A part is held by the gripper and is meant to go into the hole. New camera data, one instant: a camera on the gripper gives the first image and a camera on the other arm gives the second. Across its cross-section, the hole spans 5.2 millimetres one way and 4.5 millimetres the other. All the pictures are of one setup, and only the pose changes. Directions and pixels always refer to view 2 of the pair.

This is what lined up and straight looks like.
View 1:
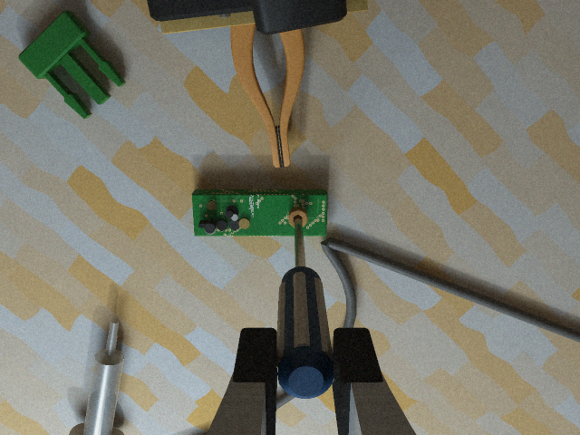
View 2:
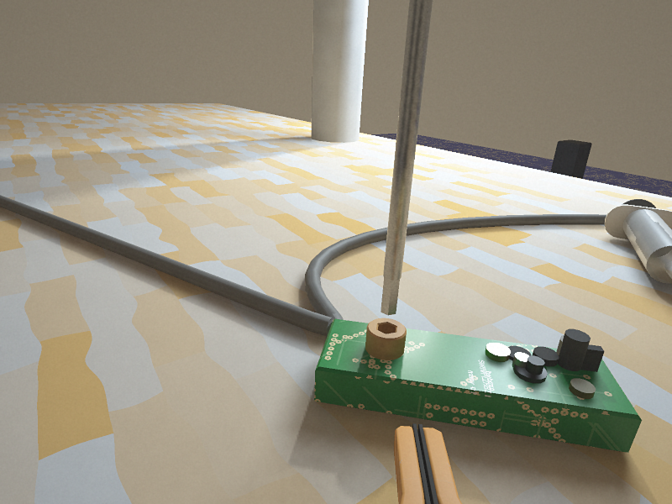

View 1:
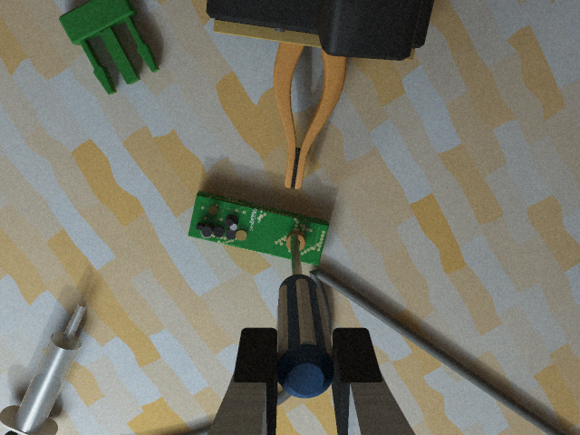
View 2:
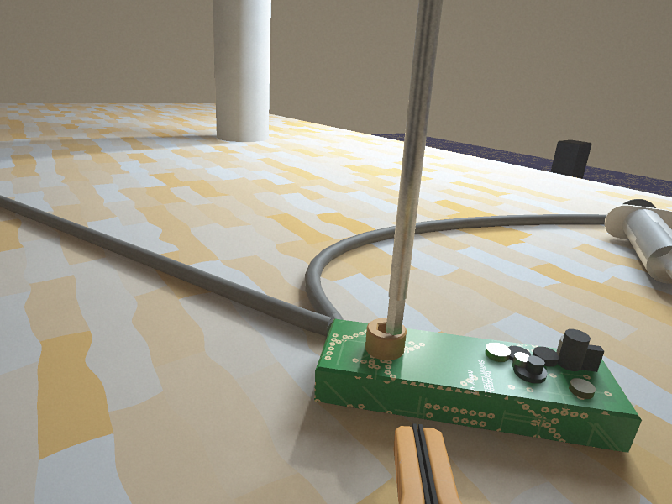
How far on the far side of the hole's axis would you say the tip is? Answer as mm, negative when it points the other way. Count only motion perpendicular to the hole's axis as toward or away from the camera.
-3.0
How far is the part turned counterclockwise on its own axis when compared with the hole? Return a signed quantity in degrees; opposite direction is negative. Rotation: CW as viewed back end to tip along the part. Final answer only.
0
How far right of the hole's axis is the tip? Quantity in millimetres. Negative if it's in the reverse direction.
1.8
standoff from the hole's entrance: 1.1 mm

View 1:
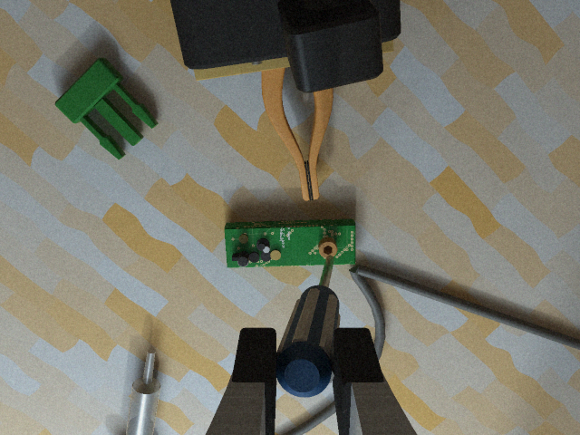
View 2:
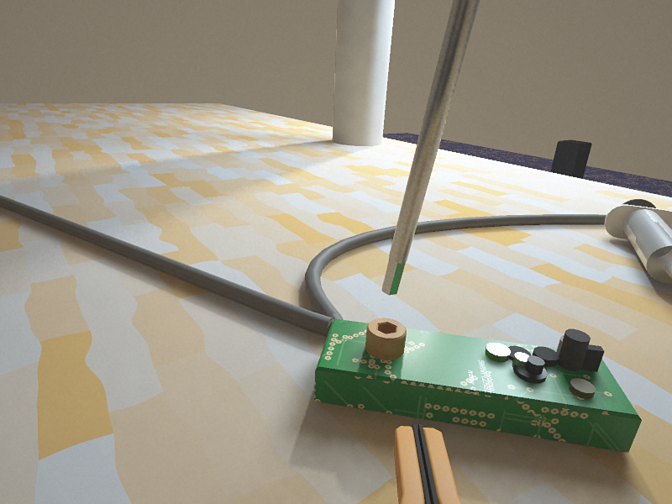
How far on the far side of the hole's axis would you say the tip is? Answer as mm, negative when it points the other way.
1.1
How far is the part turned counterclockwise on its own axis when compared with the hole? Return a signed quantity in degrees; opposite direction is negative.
2
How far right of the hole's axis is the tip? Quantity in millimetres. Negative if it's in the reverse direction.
-0.4
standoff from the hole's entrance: 10.1 mm

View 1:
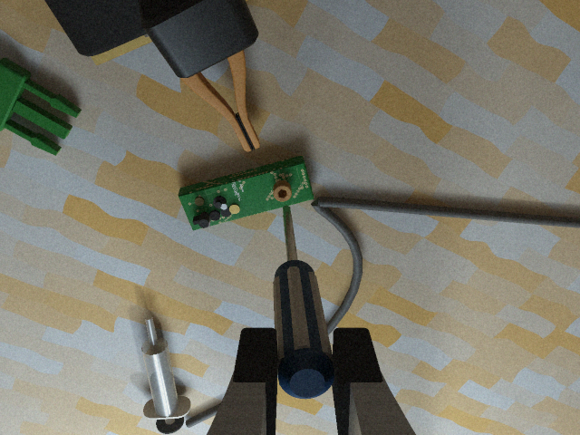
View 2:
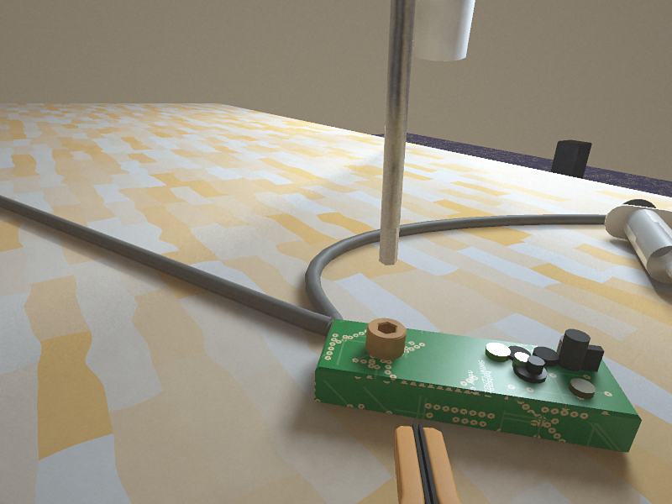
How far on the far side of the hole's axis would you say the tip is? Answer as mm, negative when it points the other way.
-0.3
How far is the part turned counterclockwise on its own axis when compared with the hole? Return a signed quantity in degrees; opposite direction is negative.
-15
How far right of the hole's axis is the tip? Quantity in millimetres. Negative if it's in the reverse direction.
-1.4
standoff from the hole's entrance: 18.6 mm
